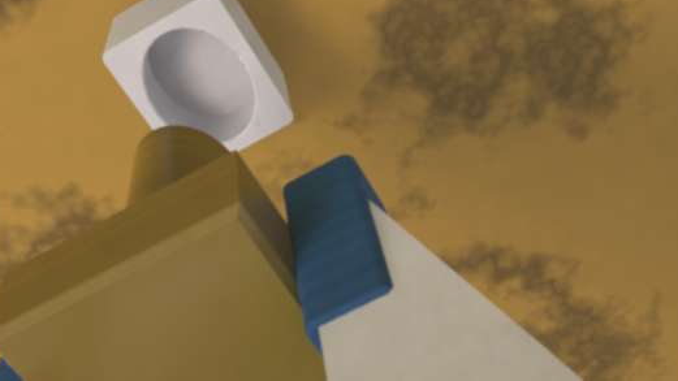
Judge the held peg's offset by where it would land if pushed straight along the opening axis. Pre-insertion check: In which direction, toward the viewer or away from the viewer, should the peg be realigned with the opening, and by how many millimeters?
Toward the viewer, 0.7 mm
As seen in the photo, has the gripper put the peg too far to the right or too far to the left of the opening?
It has put it too far to the left.
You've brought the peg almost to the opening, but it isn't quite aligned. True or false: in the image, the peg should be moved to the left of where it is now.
False
